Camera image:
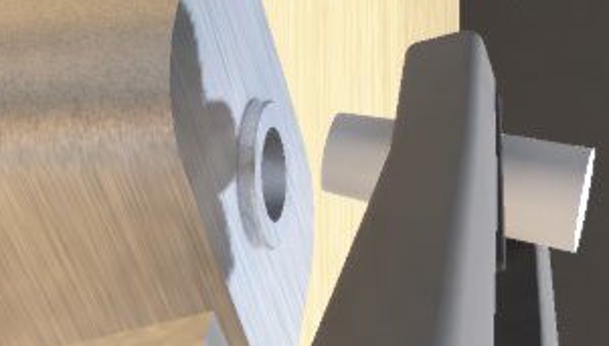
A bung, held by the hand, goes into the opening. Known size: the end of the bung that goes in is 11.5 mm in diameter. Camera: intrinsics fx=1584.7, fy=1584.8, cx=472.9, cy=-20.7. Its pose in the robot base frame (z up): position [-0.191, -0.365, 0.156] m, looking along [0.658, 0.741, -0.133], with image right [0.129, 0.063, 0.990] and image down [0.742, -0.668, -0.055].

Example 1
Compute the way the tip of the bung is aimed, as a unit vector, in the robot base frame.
[-0.15, 0.16, -0.97]
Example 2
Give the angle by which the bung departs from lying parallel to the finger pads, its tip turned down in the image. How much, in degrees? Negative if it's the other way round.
-21
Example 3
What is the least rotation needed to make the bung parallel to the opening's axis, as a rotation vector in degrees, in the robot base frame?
[-9, -9, 0]
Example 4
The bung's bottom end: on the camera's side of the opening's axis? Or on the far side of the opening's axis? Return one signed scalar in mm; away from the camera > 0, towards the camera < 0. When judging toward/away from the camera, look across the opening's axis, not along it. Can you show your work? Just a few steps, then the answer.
Tip at (332, 151), opening at (274, 174)
Gap along the axis ≈ 9.0 mm
Pushed straight in, it lands at (258, 154)
Its miss has a component of 14.7 px towards the camera
Scale that way ≈ 2.18 px/mm
Offset = 14.7 / 2.18 = 6.7 mm
Final answer: -6.7
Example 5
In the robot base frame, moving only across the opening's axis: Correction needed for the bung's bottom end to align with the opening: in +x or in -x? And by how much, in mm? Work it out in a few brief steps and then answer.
Move down in the image ≈ 2.4 mm, along [0.67, -0.74, 0.00]
Move away from the camera ≈ 6.7 mm, along [0.74, 0.67, 0.00]
x: 2.4 × 0.67 + 6.7 × 0.74 = 6.6 mm
Final answer: +x, 6.6 mm
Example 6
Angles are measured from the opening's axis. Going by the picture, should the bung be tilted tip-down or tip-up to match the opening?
tip-down
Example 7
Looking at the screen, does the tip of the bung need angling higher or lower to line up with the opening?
Lower
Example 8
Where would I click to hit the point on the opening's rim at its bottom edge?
(275, 222)
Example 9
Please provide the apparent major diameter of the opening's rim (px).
95 px
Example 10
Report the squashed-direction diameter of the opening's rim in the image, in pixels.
25 px
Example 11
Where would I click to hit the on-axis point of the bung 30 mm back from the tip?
(579, 199)
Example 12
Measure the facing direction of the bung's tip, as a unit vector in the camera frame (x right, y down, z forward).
[-0.97, -0.17, 0.15]
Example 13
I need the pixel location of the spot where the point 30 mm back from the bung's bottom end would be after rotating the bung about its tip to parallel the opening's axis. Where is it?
(583, 141)
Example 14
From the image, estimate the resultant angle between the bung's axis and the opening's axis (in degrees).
13°
